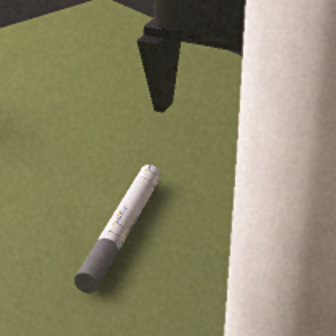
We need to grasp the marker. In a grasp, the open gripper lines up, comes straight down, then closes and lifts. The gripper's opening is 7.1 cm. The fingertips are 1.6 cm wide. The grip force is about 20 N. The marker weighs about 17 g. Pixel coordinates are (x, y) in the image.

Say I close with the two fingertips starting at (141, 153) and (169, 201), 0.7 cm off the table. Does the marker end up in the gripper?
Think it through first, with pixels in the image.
Way in: clear.
The fingers overlap it by 1.0 cm from their tips.
They meet a corner or a slope.
That's too steep for friction to hold.
Answer: No.
